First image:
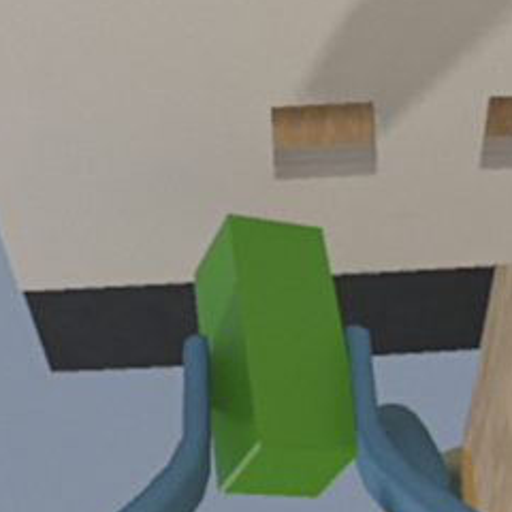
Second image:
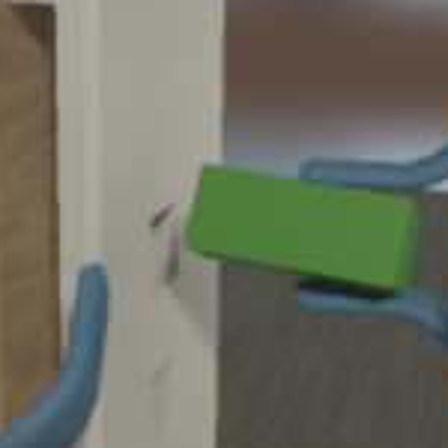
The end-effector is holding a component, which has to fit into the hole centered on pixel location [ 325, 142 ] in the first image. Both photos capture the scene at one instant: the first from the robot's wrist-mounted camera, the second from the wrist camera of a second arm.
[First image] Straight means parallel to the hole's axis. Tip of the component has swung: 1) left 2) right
1
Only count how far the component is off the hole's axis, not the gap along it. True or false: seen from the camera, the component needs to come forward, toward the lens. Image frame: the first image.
True
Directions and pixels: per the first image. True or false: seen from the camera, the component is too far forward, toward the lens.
False
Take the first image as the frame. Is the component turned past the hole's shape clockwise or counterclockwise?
clockwise
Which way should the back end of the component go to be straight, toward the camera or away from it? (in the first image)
Toward the camera, by 3°.
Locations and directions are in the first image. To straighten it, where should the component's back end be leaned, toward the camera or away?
It should be leaned toward the camera.
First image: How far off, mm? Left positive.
11 mm
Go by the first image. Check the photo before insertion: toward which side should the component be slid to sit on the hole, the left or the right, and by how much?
The right, 11 mm
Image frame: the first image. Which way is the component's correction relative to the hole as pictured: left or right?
Right
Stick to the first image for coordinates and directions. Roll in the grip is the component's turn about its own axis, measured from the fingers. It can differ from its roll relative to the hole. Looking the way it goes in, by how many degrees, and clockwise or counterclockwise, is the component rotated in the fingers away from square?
It's rotated 24° clockwise away from square.
